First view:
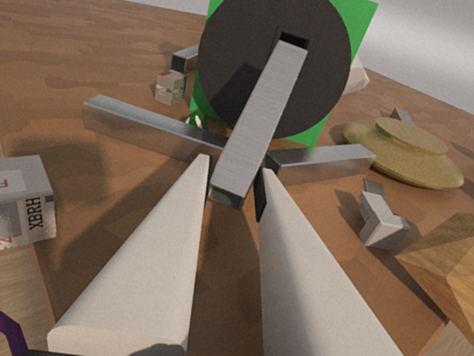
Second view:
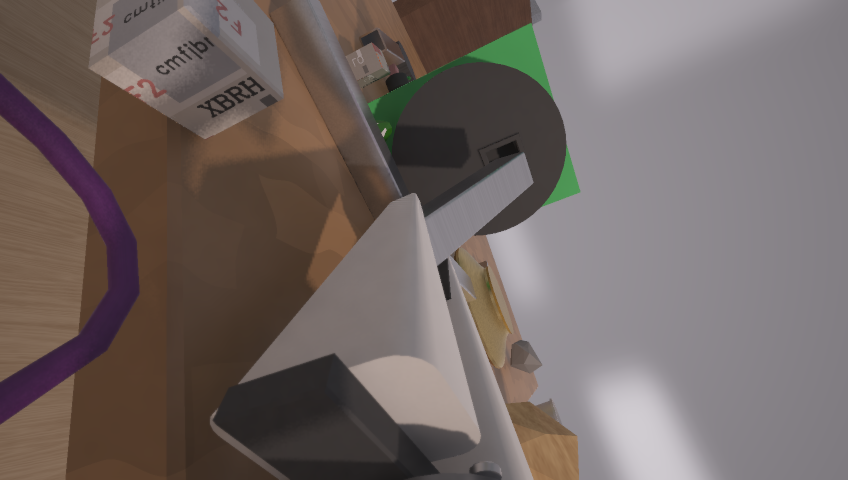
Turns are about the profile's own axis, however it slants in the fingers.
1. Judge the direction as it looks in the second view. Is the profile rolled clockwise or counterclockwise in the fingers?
counterclockwise
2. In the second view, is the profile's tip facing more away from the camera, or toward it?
away
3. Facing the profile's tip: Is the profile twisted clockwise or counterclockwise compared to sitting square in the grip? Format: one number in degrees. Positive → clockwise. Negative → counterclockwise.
+7
